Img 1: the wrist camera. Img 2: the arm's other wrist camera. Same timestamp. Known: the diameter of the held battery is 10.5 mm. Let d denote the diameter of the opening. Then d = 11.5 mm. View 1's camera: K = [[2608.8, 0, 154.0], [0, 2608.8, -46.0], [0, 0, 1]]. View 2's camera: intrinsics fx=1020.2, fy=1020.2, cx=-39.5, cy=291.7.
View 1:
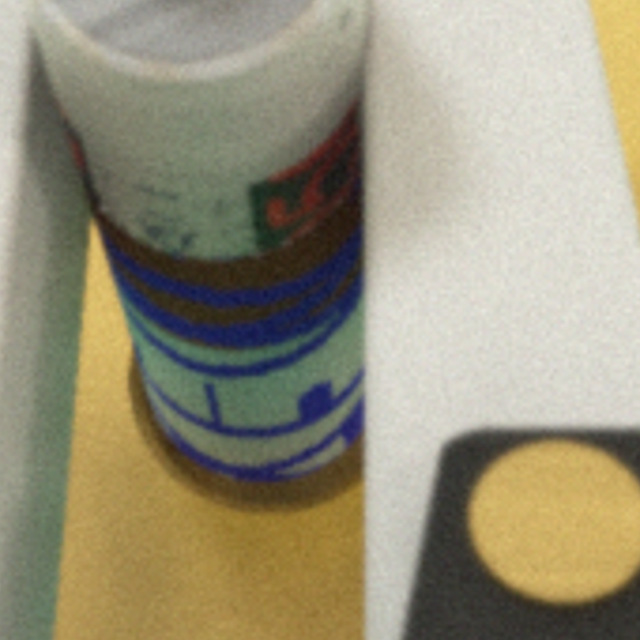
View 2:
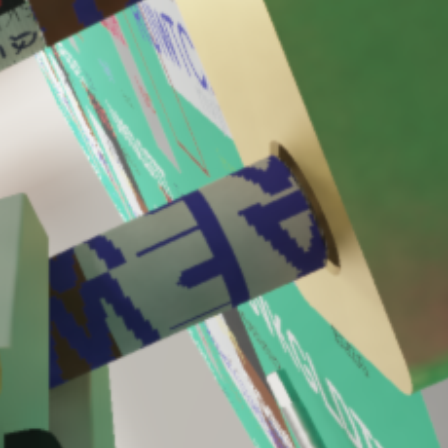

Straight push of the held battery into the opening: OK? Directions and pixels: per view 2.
Yes. It's lined up and straight, so slide it straight in.
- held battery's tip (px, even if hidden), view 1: x=263, y=368
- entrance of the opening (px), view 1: x=268, y=374
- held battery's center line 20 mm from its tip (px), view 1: x=235, y=206
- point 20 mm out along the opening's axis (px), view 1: x=240, y=214
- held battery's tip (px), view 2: x=301, y=209
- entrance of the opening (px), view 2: x=303, y=208
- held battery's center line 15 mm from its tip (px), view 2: x=137, y=283
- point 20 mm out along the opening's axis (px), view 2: x=85, y=307
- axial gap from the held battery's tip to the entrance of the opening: 0.2 mm
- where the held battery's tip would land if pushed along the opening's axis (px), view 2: x=303, y=208
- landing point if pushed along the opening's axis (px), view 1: x=263, y=369
